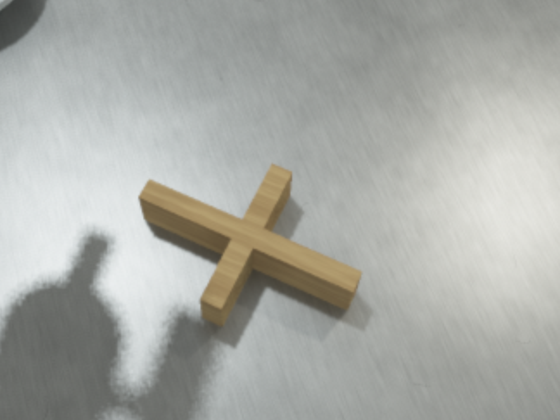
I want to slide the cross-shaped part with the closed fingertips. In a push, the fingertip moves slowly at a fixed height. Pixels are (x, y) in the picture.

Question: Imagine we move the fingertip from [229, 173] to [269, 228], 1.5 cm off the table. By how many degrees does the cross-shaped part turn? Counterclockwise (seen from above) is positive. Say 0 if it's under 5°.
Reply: -16

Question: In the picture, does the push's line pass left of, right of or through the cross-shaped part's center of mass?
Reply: Right of it

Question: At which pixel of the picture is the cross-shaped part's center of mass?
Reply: [247, 244]

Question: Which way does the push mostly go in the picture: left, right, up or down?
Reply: down
